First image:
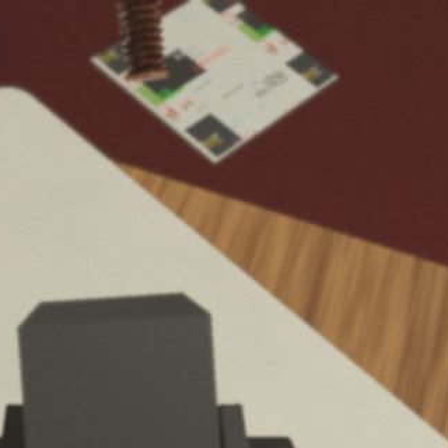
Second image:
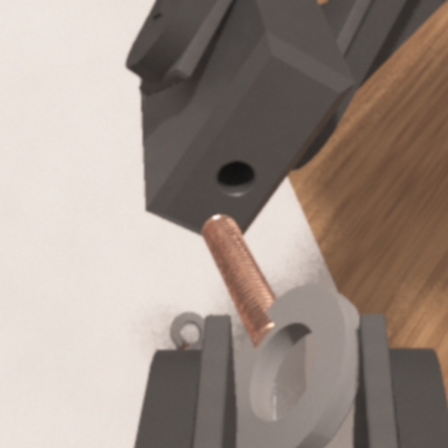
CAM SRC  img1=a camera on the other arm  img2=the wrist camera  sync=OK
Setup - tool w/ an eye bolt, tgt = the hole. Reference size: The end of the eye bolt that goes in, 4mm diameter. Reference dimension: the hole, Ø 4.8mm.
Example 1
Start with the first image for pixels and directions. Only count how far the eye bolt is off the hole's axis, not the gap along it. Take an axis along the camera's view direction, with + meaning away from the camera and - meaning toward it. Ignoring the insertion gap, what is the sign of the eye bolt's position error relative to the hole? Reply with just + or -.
-

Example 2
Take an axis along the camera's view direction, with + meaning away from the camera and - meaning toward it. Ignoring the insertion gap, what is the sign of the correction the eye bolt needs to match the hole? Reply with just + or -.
+

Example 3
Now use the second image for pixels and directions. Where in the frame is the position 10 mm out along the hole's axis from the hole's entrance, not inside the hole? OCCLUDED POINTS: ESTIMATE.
[244, 221]

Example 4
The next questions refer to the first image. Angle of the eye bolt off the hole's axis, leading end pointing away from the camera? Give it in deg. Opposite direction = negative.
10

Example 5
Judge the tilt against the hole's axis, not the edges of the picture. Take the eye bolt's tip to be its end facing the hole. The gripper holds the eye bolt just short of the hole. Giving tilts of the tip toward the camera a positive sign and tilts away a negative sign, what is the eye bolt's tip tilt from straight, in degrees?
-10°

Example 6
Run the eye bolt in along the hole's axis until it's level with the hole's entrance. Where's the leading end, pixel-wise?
[161, 295]

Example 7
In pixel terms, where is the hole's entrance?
[94, 300]

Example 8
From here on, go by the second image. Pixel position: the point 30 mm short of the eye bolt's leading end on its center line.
[302, 395]

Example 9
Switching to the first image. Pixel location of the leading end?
[146, 78]

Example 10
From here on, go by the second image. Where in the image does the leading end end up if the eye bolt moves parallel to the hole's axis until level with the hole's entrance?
[206, 146]

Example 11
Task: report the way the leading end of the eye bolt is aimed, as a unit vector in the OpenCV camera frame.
[-0.32, -0.46, 0.83]

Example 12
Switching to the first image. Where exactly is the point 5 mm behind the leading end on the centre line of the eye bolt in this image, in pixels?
[139, 18]

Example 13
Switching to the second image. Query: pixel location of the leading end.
[219, 230]

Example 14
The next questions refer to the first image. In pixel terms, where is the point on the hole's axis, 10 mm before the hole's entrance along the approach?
[86, 188]

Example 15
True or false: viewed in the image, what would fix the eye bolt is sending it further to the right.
False

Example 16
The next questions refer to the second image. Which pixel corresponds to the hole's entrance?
[236, 178]
